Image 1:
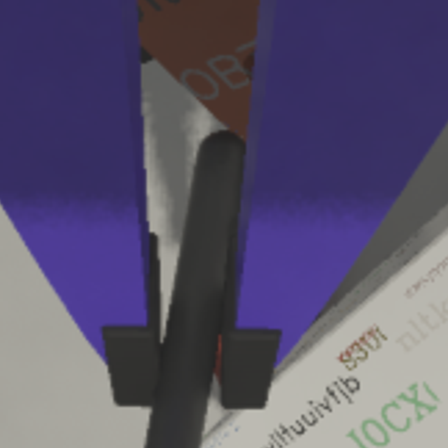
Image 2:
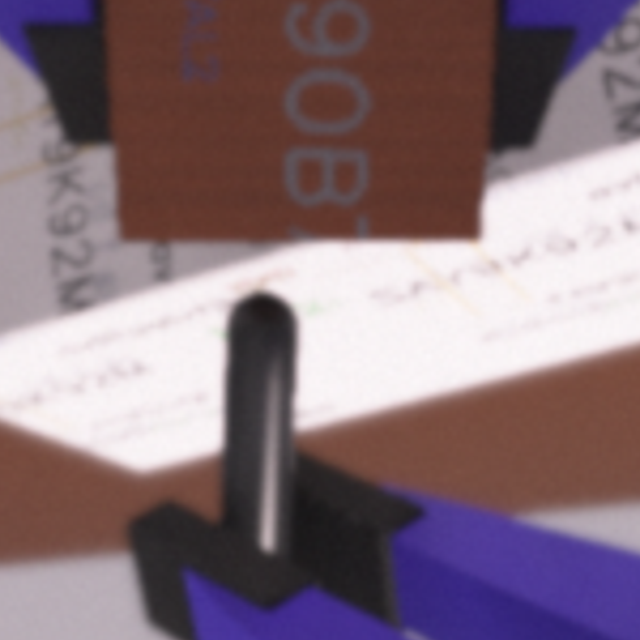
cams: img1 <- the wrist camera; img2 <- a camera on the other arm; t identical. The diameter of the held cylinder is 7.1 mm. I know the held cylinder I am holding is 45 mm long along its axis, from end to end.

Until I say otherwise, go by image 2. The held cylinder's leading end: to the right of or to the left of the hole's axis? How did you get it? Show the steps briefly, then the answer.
Tip at (264, 293), hole at (296, 169)
Gap along the axis ≈ 10.6 mm
Pushed straight in, it lands at (263, 177)
Its miss has a component of 33.2 px left
Scale that way ≈ 11.28 px/mm
Offset = 33.2 / 11.28 = 2.9 mm
Final answer: left

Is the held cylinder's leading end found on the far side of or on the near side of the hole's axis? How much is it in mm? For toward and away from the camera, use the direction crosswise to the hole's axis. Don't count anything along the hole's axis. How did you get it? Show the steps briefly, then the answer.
Image 2: tip at (264, 293), hole at (296, 169)
Image 1: tip at (227, 134), hole at (273, 69)
Let g be the gap along the axis, d the offset away from image 2's camera, and s the offset to the right in image 2
s ≈ -2.9 mm
In image 2 it looks 11.0 mm out along the axis: 0.97 g - 0.24 d = 11.0
In image 1 it looks -4.1 mm across the axis (right is positive): 0.69 d + 0.73 s = -4.1
Solving: g = 10.6 mm, d = -2.9 mm
Final answer: near side, 2.9 mm

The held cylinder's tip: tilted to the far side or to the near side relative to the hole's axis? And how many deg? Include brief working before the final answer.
Tip at (264, 293)
20 mm back along its center line: (256, 484)
If it were straight, that would be at (265, 493)
The difference has a component of 7.7 px to the far side
At about 4.4 px/mm, that's 7.7 / 4.4 = 1.8 mm
Its back end leans asin(1.8 / 20) = 5° that way, so its tip points to the near side
Final answer: near side, 5°

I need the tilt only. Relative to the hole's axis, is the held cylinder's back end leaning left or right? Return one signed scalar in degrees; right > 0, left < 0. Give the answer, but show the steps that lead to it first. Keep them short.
Tip at (264, 293)
20 mm back along its center line: (256, 484)
If it were straight, that would be at (265, 493)
The difference has a component of 9.8 px left
At about 10.4 px/mm, that's 9.8 / 10.4 = 0.9 mm
Its back end leans asin(0.9 / 20) = 3° that way, so its tip points right
Final answer: -3

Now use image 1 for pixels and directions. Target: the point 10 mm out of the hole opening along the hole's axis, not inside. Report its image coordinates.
(259, 137)

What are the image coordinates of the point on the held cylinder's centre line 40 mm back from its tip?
(174, 435)

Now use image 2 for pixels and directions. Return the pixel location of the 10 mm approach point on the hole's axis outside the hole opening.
(296, 277)

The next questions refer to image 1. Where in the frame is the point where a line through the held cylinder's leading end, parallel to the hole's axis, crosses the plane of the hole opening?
(242, 62)

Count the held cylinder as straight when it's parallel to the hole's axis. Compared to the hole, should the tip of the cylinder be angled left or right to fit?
Right.

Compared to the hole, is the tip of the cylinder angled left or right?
Left.
